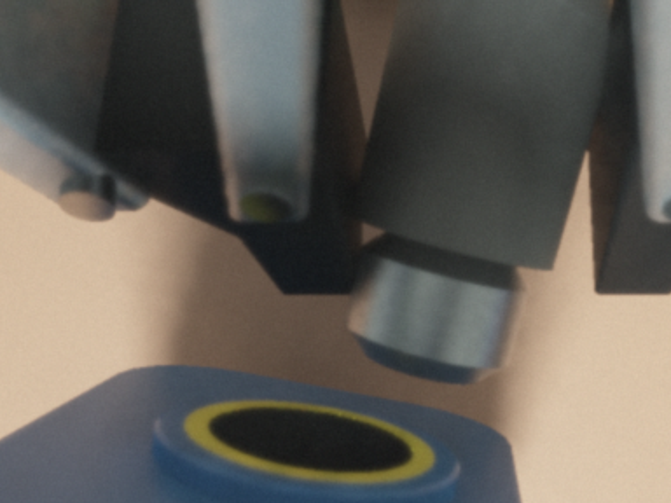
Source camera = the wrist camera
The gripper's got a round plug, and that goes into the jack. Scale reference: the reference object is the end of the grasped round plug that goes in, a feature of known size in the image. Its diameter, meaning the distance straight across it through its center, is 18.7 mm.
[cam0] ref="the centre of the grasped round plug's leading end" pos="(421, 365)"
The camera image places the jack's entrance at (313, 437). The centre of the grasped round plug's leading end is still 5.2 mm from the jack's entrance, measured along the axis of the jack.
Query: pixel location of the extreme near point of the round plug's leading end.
(421, 378)
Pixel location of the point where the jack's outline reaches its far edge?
(322, 412)
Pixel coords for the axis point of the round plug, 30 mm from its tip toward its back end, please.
(491, 90)
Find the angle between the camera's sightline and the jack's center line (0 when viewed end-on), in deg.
73.0 deg
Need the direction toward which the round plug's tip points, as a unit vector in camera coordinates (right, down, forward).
[-0.26, 0.94, 0.24]
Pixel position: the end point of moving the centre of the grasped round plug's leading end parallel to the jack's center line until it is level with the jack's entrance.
(413, 409)
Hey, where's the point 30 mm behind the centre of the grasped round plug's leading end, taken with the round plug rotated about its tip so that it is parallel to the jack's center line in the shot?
(472, 86)
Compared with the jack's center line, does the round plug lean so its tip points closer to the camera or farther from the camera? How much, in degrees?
Farther, 0.7 deg
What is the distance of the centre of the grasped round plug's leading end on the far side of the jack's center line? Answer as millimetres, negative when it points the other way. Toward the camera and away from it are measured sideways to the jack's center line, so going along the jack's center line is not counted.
17.2
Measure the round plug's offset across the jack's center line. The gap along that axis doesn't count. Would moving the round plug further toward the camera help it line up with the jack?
Yes
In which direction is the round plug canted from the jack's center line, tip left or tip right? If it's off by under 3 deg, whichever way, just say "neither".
Left
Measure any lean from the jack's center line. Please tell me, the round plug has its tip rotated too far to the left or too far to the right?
Too far to the left.
